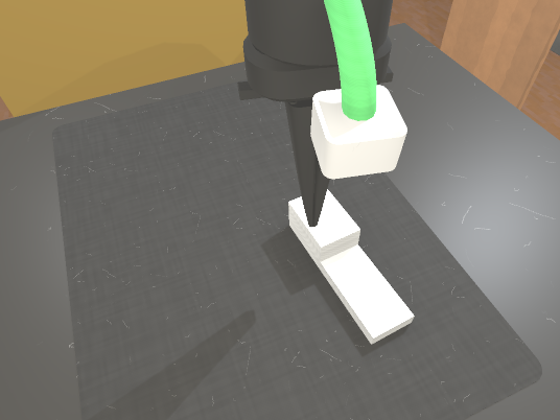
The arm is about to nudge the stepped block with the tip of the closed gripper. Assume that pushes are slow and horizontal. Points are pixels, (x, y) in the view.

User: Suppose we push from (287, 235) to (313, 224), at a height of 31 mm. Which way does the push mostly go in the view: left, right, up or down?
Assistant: right

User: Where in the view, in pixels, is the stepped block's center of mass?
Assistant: (335, 246)

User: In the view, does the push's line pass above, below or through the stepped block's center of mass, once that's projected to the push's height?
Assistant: Above it

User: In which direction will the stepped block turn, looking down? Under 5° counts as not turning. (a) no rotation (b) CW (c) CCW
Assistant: b
